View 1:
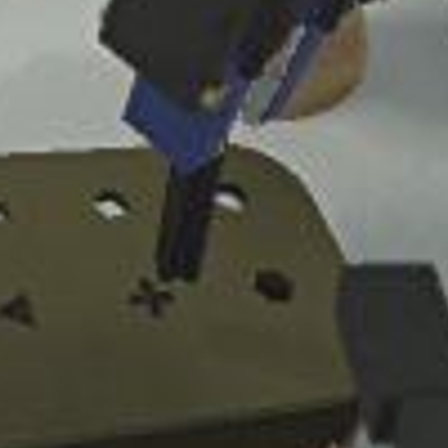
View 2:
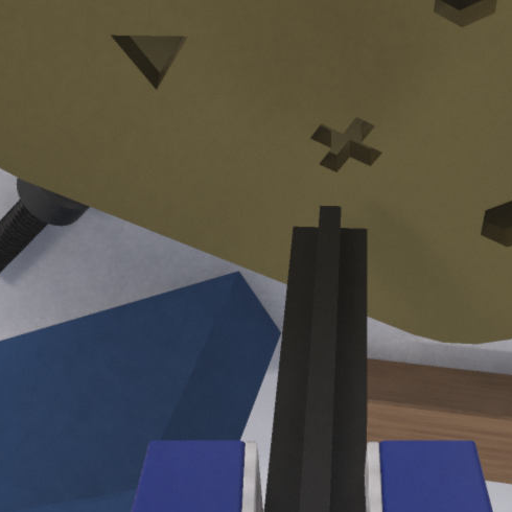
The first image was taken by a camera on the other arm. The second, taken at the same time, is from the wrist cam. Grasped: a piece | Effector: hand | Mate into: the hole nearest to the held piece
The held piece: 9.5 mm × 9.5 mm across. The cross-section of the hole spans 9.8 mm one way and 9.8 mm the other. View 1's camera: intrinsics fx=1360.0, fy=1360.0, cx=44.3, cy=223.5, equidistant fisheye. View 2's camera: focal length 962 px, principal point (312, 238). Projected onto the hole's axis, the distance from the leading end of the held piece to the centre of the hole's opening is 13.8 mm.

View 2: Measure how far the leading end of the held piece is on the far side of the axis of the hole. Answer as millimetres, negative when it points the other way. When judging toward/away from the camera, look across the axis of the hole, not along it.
3
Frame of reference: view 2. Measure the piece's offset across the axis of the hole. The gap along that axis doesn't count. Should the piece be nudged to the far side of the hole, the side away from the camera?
No
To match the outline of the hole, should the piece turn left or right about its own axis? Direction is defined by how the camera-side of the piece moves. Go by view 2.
Right
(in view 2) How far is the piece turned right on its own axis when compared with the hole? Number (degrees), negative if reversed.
-30
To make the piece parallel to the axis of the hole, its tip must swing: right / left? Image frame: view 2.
Left
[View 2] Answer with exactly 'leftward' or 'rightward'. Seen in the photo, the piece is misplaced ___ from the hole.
leftward
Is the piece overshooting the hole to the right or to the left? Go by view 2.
left
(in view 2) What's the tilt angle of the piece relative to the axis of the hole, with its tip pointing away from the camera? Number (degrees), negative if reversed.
8
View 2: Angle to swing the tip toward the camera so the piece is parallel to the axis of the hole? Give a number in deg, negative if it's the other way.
8
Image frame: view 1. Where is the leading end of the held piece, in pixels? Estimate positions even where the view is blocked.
(176, 270)
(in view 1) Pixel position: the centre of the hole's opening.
(151, 298)
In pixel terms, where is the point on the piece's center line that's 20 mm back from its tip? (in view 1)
(190, 192)
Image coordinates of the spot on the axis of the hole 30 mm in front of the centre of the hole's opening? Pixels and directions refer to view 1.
(192, 197)
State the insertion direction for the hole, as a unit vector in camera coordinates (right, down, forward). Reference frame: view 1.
[-0.20, 0.68, 0.71]
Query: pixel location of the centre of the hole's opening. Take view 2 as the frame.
(346, 145)
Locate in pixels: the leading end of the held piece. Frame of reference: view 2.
(329, 235)
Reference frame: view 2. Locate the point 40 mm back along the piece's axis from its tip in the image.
(316, 489)
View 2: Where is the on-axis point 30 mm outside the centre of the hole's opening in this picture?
(349, 316)
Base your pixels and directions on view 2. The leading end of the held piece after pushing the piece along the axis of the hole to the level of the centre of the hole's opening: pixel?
(330, 164)
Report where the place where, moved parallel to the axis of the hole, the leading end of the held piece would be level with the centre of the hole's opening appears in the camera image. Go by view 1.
(158, 314)
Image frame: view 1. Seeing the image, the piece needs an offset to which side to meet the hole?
The left
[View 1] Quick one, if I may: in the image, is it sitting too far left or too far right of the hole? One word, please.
right
